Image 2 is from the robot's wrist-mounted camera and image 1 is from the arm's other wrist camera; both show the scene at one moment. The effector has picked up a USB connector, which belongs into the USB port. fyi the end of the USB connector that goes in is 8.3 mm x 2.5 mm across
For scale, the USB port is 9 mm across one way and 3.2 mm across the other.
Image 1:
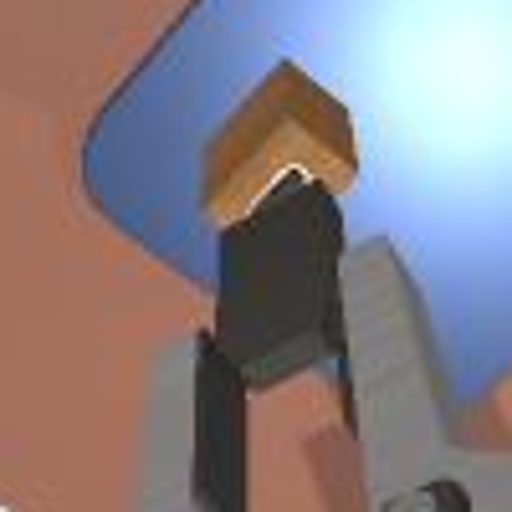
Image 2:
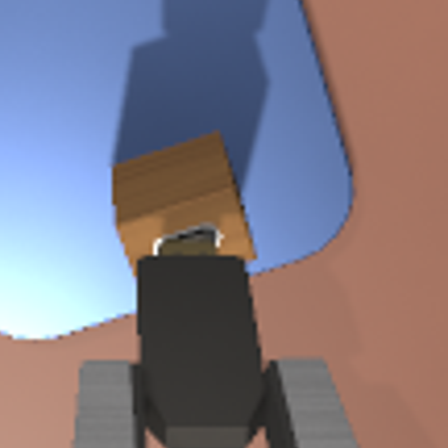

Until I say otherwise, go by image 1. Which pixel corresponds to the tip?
(278, 201)

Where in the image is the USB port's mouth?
(279, 196)

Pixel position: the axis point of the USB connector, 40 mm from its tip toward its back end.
(285, 346)

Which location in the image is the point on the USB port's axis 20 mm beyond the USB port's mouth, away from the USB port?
(284, 270)

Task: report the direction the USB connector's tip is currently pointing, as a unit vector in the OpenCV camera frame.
[0.01, -0.48, 0.88]

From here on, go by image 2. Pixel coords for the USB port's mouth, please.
(187, 243)

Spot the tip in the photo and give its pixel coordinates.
(188, 248)

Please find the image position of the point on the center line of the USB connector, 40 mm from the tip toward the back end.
(205, 420)

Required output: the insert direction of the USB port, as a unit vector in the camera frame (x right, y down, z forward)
[-0.01, -0.49, 0.87]

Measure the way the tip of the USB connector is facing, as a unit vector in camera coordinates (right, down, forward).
[0.01, -0.54, 0.84]

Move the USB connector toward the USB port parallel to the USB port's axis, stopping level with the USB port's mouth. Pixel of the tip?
(187, 243)

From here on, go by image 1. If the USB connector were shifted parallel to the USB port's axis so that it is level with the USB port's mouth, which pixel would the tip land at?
(278, 196)

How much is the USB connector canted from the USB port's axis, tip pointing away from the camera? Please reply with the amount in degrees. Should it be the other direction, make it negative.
4

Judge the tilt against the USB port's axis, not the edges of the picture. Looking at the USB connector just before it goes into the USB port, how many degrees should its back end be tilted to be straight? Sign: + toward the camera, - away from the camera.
-4°

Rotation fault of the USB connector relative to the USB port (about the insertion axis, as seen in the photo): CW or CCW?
CW

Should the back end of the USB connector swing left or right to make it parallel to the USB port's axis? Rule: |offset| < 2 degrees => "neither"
neither
